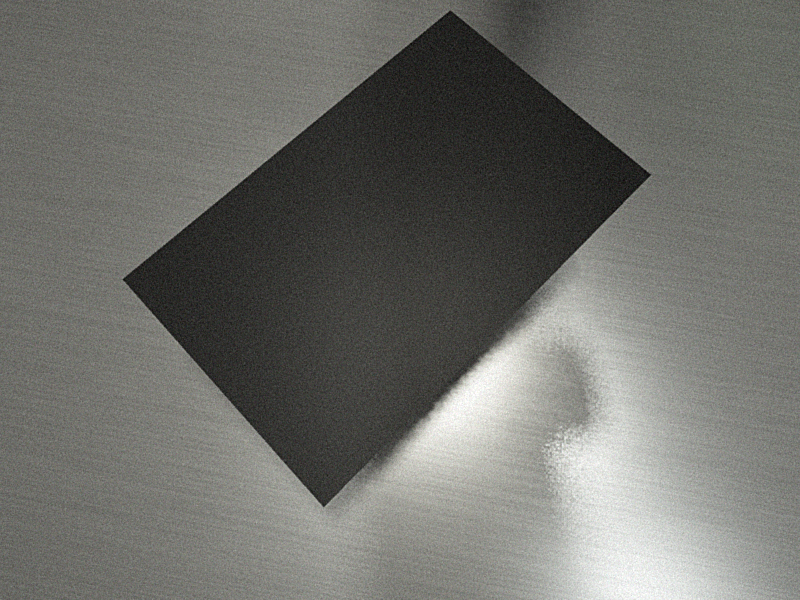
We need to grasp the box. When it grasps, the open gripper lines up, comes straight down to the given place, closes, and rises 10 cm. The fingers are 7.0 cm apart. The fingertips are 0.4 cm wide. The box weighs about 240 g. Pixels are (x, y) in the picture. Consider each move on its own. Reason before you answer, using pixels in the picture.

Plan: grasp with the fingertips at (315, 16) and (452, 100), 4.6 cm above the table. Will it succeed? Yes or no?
Way in: a finger hits the box at (472, 53).
Answer: No

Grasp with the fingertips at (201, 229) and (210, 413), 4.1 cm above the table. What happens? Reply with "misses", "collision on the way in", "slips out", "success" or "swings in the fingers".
Way in: clear.
The fingers overlap it by 3.2 cm from their tips.
They meet a corner or a slope.
That's too steep for friction to hold.
Answer: slips out
